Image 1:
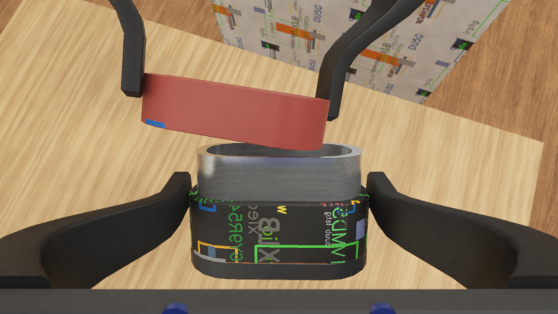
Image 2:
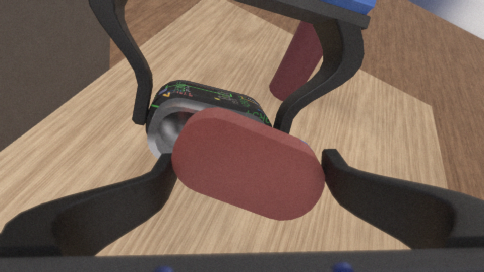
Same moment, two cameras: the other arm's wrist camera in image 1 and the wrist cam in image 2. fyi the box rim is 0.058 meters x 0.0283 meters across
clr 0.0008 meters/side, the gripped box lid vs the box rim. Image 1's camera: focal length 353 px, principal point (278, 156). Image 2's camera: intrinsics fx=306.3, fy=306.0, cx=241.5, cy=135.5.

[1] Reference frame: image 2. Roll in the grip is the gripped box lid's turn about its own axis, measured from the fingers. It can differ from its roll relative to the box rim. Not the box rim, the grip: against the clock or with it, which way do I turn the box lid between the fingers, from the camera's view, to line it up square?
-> against

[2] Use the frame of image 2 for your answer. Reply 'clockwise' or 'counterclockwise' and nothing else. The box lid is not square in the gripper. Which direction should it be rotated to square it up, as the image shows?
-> counterclockwise

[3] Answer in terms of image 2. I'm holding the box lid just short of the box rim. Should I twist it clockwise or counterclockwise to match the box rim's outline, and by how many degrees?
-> Counterclockwise, 6.8 degrees.

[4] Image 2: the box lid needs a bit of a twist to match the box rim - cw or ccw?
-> ccw

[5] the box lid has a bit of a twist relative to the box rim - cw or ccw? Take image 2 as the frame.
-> cw

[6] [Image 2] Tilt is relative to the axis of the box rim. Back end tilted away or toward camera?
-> toward

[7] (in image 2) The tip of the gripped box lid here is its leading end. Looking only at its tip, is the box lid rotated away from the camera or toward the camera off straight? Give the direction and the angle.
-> Away from the camera, 3.6°

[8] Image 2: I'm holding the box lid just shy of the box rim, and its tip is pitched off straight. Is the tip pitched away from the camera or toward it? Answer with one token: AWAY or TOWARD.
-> AWAY

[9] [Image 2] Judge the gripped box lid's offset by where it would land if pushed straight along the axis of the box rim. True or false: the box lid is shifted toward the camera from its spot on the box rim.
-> False

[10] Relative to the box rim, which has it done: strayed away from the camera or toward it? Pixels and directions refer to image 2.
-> away

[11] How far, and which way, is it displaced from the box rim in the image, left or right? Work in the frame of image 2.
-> 14.5 mm right

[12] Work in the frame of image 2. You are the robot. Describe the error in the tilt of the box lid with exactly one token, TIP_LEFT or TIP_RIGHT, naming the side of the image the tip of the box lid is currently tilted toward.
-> TIP_RIGHT

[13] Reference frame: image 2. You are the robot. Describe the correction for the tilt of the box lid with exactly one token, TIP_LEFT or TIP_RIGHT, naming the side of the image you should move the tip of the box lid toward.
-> TIP_LEFT

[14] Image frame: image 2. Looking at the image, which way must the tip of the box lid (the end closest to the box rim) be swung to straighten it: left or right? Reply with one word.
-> left
